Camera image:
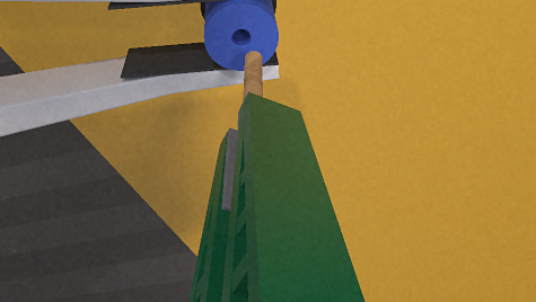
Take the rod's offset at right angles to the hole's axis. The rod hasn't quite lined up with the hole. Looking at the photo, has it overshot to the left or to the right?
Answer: It has overshot to the right.
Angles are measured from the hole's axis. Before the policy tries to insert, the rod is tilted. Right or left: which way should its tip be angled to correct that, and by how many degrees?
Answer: Left, 4 degrees
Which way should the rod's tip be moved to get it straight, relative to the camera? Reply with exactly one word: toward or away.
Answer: away
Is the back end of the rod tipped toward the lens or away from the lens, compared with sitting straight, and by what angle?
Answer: Away from the lens, 4°
